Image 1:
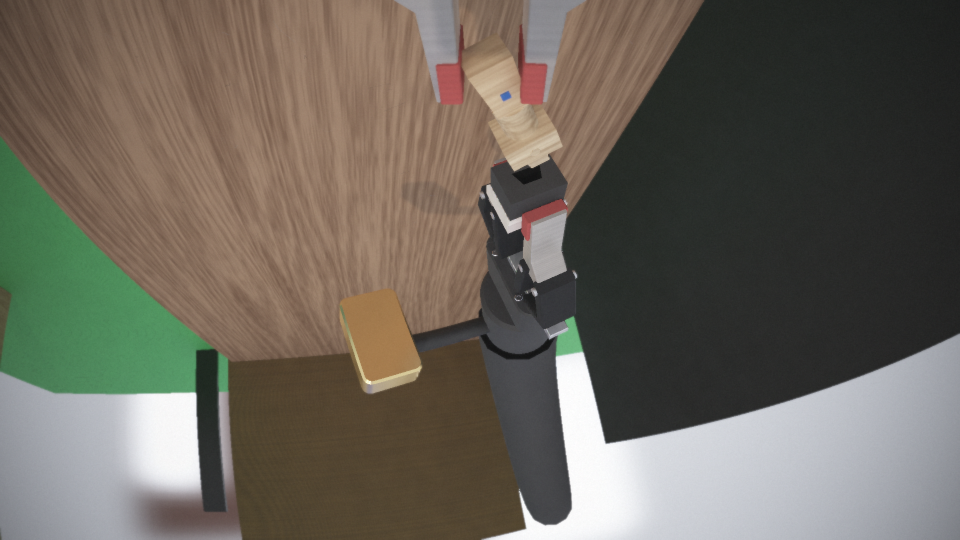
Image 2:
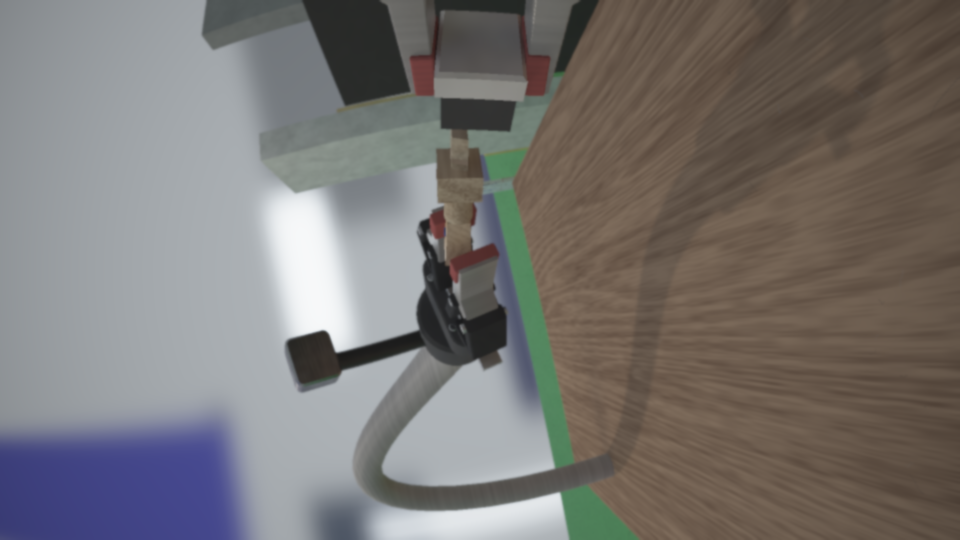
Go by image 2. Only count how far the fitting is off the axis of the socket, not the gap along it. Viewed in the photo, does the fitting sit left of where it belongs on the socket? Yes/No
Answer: Yes
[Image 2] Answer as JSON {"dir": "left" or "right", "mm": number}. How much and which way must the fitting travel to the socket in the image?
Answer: {"dir": "right", "mm": 4.7}
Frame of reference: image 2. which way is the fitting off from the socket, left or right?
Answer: left
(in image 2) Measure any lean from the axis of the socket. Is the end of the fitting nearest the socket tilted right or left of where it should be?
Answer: left
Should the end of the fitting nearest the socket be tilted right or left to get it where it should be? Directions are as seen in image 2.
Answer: right
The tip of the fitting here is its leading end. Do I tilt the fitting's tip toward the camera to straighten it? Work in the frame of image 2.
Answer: Yes.
